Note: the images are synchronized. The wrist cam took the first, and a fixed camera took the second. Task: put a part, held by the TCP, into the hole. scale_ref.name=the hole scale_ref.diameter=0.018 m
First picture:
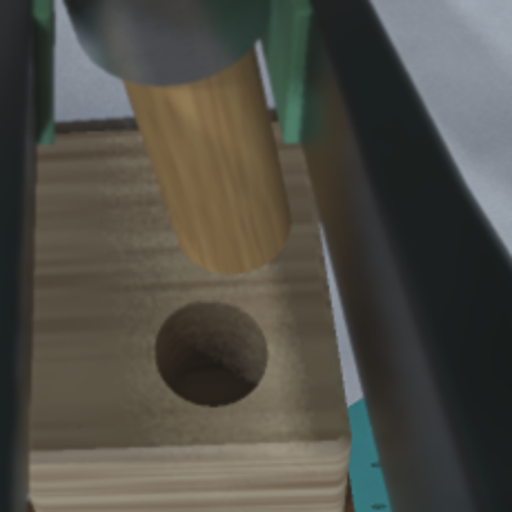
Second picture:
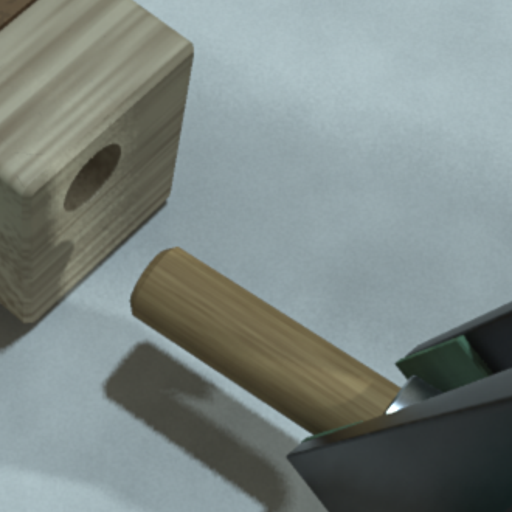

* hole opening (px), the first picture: (210, 351)
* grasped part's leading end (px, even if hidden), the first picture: (233, 227)
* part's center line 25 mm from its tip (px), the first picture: (209, 140)
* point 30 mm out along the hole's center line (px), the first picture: (203, 262)
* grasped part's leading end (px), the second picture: (148, 277)
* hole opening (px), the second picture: (92, 178)
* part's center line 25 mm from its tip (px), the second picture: (246, 340)
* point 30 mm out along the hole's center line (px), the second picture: (199, 262)
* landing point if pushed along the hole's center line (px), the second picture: (75, 217)
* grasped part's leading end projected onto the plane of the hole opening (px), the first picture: (236, 292)
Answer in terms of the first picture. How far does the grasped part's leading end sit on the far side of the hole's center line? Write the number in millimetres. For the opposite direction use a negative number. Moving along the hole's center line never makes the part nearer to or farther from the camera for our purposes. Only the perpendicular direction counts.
10.2
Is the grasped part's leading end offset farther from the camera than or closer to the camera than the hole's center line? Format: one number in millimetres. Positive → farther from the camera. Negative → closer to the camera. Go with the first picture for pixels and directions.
10.2
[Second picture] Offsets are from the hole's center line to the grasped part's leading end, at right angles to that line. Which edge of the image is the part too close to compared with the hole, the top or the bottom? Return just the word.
bottom
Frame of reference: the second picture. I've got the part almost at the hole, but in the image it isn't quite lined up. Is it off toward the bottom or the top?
bottom
